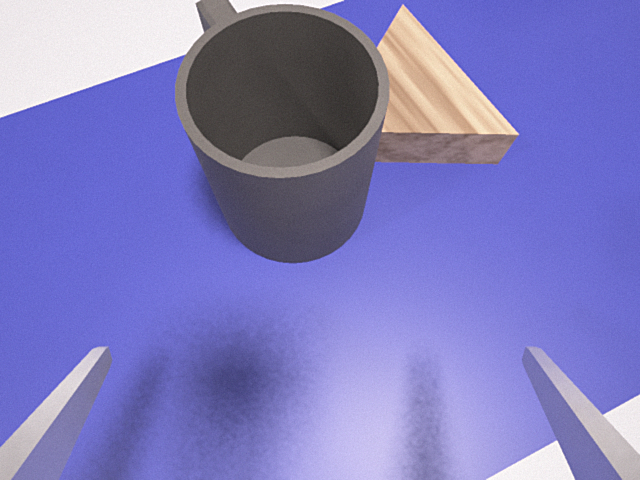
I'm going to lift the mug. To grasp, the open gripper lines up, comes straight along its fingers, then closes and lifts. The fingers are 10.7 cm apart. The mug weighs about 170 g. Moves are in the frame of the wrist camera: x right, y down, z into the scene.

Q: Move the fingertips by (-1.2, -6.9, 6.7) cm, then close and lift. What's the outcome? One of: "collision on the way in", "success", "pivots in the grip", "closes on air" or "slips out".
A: success
